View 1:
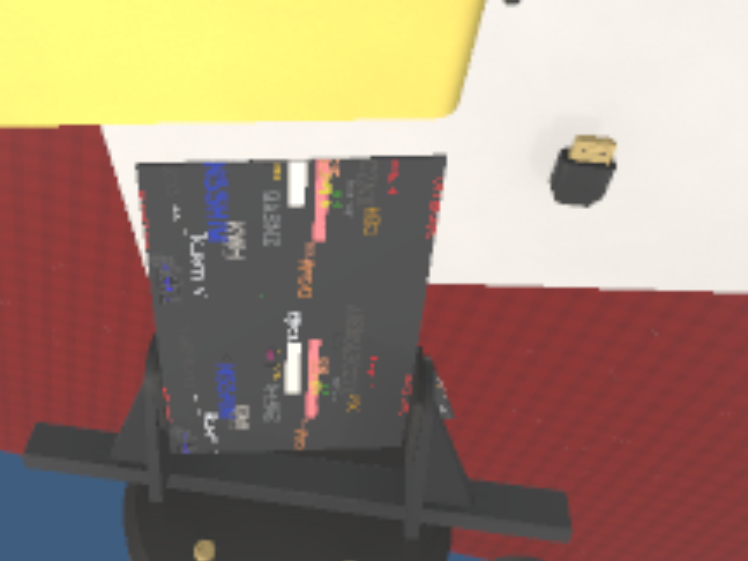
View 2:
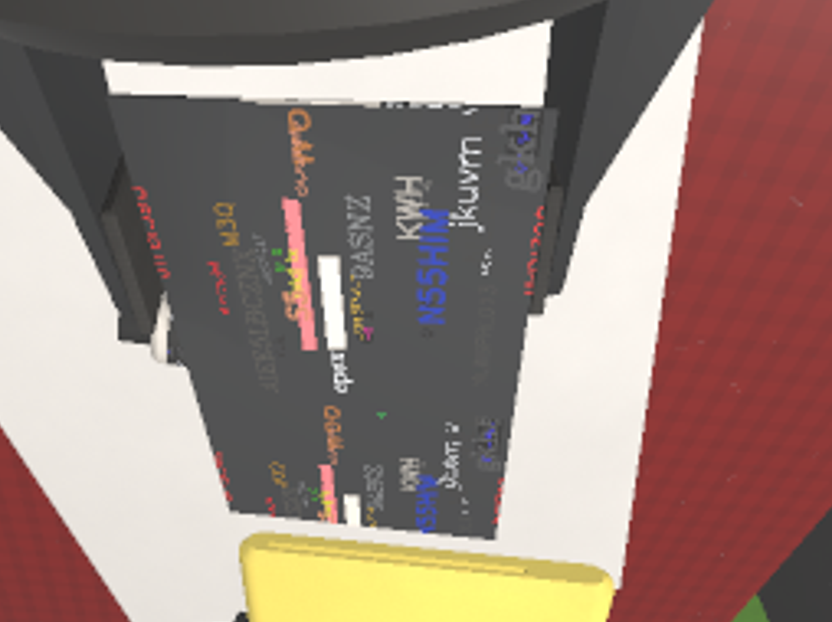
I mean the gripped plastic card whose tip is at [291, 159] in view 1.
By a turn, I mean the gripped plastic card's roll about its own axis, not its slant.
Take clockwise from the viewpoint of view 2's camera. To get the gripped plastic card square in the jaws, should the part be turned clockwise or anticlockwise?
Anticlockwise

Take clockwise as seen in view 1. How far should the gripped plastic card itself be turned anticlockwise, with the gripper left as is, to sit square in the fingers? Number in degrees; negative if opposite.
-10

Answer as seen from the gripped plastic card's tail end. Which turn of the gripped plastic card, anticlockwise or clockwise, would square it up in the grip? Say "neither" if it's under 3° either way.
Anticlockwise

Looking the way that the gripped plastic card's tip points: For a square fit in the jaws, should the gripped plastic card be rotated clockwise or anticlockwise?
Anticlockwise

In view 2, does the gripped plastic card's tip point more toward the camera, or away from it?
Away

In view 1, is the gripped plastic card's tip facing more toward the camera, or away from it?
Toward
